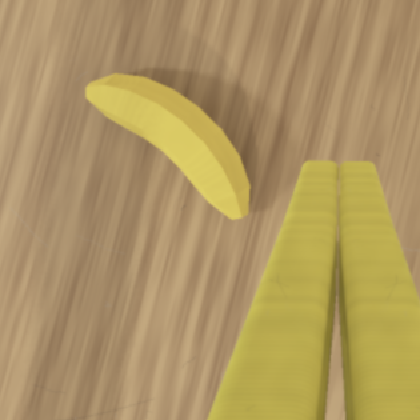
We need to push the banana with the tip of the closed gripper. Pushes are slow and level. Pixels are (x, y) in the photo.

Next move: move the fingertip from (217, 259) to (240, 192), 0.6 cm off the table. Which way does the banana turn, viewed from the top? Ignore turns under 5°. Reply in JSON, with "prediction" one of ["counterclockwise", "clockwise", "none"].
{"prediction": "counterclockwise"}

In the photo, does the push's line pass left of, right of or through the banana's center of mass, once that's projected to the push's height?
Right of it

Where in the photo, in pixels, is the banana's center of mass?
(176, 135)

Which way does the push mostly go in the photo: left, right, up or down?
up
